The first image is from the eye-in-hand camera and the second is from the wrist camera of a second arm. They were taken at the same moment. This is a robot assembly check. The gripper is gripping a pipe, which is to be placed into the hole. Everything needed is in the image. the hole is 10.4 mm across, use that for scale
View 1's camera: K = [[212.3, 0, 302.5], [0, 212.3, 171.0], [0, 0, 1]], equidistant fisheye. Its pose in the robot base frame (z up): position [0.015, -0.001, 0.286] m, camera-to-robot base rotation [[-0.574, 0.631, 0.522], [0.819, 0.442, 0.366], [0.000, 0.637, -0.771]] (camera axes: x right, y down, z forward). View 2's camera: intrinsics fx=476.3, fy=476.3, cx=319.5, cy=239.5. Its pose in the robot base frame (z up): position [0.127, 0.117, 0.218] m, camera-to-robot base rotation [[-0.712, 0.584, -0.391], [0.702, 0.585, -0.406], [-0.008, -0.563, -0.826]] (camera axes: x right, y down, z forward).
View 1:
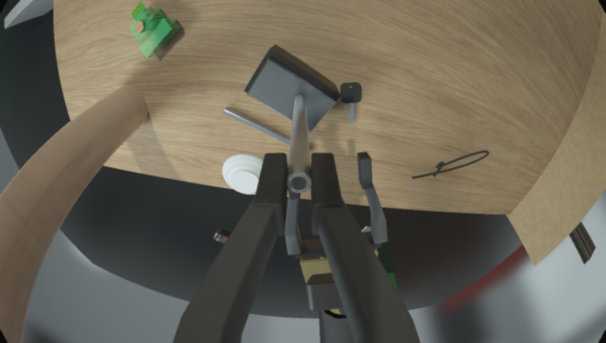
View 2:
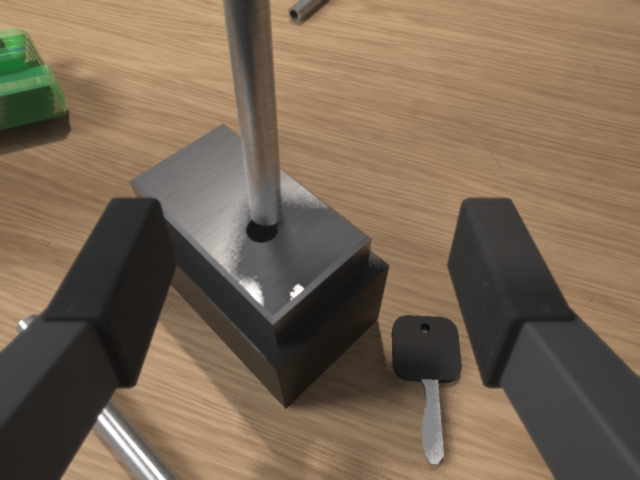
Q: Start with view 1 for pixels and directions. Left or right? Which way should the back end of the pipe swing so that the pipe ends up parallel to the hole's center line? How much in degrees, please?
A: 0°
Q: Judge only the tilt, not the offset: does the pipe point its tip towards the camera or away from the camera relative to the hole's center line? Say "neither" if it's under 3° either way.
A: away
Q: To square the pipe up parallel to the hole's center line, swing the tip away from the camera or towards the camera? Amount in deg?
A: 6° towards
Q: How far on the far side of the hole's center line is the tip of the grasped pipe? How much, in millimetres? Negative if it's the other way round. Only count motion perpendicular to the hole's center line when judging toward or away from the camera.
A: -5.6
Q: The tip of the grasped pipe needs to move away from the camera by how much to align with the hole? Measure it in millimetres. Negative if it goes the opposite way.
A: 5.6
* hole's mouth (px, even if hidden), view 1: (300, 105)
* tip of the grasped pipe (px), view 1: (300, 100)
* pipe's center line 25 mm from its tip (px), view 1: (300, 107)
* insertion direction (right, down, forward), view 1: [0.00, -0.64, 0.77]
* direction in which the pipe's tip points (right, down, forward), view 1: [-0.01, -0.55, 0.83]
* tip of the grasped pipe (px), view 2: (266, 213)
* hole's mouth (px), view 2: (262, 229)
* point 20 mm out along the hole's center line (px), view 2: (254, 187)
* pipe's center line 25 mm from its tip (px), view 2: (261, 152)
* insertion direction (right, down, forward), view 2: [0.01, 0.56, 0.83]
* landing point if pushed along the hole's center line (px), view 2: (267, 215)
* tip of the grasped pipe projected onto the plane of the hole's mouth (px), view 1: (300, 100)
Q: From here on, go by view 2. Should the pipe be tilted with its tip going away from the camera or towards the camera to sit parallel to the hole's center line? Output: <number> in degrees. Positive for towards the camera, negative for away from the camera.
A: -6
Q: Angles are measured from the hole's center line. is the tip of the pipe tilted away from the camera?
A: no
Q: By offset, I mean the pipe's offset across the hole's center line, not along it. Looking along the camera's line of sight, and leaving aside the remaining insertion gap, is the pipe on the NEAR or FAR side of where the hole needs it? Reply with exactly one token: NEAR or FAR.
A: FAR
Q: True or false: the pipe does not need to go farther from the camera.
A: True
